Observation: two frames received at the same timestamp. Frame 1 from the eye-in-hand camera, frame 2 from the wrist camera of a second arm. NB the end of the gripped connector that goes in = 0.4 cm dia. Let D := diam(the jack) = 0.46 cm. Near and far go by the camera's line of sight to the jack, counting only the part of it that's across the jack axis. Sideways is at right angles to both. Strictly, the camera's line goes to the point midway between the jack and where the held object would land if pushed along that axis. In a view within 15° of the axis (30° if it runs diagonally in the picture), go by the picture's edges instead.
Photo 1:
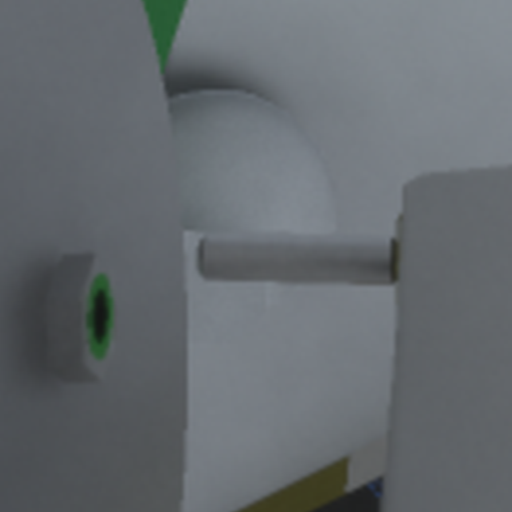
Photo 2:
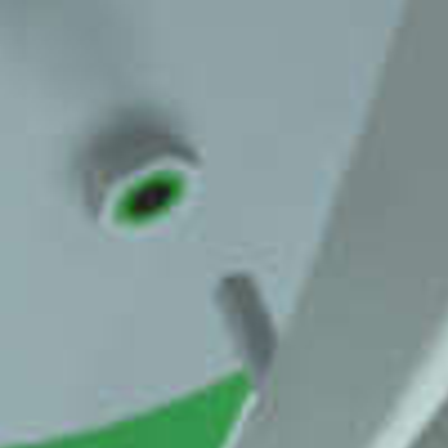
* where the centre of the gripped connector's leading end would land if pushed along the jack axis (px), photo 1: (94, 264)
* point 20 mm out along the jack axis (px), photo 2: (242, 362)
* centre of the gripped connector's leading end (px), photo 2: (231, 282)
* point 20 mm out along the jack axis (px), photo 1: (315, 299)
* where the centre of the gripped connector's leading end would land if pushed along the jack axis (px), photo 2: (186, 204)
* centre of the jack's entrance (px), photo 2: (150, 198)
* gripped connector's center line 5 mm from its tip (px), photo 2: (249, 324)
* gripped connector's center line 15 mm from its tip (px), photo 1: (365, 259)
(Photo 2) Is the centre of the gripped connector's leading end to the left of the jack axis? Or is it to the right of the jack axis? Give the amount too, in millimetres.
right, 2.6 mm
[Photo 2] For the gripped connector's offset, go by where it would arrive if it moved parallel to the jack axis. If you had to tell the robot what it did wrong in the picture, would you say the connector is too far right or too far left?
I'd say it's too far right.
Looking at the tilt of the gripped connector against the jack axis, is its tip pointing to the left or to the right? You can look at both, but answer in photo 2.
right
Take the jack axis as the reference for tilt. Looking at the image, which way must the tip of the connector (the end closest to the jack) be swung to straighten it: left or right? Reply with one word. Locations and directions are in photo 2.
left
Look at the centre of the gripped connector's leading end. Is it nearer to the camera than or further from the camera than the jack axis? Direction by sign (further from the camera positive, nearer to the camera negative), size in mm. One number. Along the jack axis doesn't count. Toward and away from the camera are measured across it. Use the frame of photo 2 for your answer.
3.8
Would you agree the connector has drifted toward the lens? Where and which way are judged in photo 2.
No
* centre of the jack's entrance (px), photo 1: (100, 316)
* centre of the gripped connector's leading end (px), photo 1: (200, 255)
